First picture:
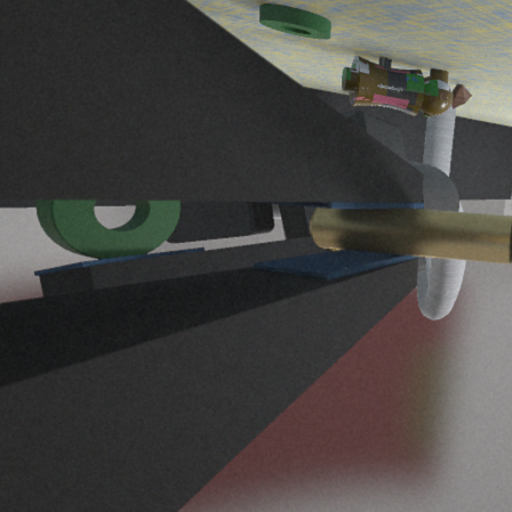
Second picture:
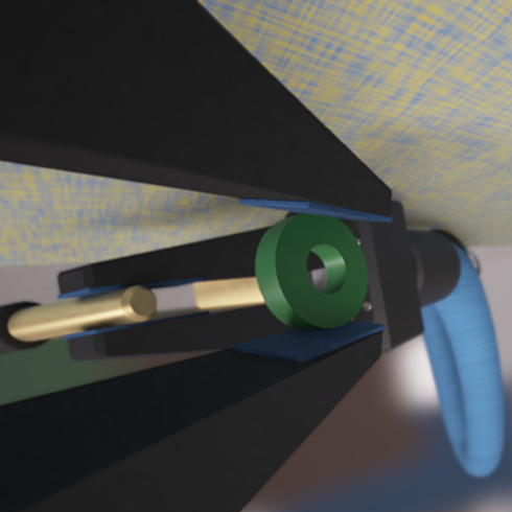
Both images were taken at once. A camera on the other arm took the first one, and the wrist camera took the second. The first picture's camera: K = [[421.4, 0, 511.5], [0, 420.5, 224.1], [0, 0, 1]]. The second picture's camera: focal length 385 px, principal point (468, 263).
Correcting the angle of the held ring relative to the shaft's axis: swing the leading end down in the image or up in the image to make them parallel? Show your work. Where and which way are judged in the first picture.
Leading end at (123, 208)
10 mm back along its center line: (101, 205)
If it were straight, that would be at (90, 205)
The difference has a component of 1.6 px up in the image
At about 3.69 px/mm, that's 1.6 / 3.69 = 0.4 mm
Its rear end leans asin(0.4 / 10) = 2° that way, so its leading end points down in the image
So: Up
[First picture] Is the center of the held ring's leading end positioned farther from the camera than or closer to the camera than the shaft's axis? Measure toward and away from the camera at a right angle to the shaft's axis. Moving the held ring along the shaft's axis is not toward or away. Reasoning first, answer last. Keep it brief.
The first picture: leading end at (123, 208), shaft at (319, 224)
The second picture: leading end at (307, 273), shaft at (144, 302)
Let g be the gap along the axis, d the offset away from the first picture's camera, and s the offset downward in the first picture
s ≈ 0.2 mm
In the first picture it looks 47.5 mm out along the axis: 0.86 g - 0.51 d = 47.5
In the second picture it looks 31.2 mm out along the axis: 0.62 g - 0.78 d + 0.02 s = 31.2
Solving: g = 59.6 mm, d = 7.4 mm
So: Farther
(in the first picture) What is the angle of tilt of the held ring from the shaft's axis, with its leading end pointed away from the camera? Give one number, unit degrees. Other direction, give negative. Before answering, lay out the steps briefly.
Leading end at (123, 208)
10 mm back along its center line: (101, 205)
If it were straight, that would be at (90, 205)
The difference has a component of 9.3 px farther from the camera
At about 4.03 px/mm, that's 9.3 / 4.03 = 2.3 mm
Its rear end leans asin(2.3 / 10) = 13° that way, so its leading end points closer to the camera
So: -13
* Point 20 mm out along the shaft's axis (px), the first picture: (240, 217)
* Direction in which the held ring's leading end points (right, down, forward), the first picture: [0.93, 0.11, -0.34]
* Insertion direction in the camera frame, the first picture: [0.99, 0.08, -0.11]
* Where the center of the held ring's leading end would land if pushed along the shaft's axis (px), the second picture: (115, 310)
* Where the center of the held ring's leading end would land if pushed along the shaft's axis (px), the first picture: (337, 226)
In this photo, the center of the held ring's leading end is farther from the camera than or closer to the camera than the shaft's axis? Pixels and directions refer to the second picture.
Closer
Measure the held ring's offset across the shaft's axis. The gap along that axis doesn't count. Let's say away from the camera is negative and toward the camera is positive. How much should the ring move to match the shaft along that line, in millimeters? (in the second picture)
-8.0 mm
